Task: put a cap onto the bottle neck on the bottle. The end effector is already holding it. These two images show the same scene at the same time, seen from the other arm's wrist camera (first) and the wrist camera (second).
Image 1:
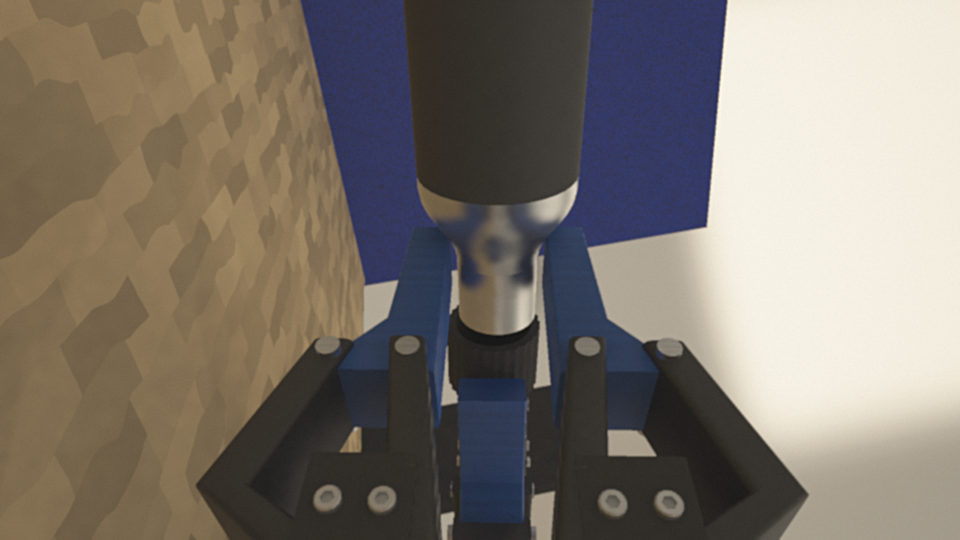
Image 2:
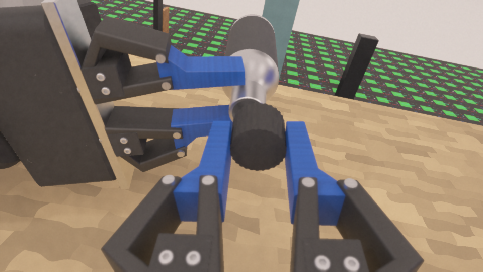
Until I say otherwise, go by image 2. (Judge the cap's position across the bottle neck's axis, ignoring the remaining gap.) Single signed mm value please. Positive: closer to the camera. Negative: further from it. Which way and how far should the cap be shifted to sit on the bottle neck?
0.9
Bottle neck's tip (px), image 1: [496, 312]
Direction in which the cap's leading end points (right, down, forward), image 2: [0.06, -0.65, 0.76]
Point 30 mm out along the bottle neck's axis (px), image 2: [245, 150]
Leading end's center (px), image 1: [493, 321]
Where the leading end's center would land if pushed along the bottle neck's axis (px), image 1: [493, 299]
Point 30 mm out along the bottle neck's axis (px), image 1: [496, 392]
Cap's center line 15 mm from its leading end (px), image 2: [258, 143]
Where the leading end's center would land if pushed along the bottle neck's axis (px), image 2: [258, 115]

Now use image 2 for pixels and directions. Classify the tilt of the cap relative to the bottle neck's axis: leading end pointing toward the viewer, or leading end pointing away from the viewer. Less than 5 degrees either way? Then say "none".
none
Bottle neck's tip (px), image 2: [247, 113]
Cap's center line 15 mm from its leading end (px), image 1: [492, 361]
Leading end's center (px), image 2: [258, 124]

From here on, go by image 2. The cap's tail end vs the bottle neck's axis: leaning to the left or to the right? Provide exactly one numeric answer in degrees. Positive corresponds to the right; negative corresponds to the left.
0
